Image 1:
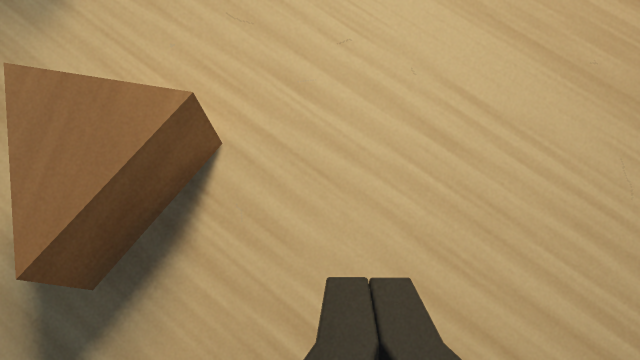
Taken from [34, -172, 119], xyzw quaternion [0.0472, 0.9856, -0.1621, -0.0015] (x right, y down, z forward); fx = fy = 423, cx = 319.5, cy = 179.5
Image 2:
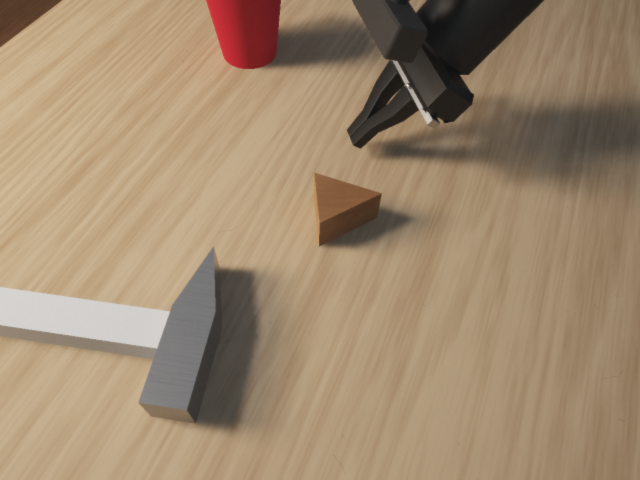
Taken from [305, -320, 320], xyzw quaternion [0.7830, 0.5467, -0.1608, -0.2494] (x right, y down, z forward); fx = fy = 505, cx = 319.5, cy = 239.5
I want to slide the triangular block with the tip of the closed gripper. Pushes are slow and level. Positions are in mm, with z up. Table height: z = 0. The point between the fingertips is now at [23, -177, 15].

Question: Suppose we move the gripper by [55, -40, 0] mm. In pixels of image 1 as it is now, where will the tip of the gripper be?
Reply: [141, 157]

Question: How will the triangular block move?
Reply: It slides, and turns counterclockwise by about 15° (seen from above).
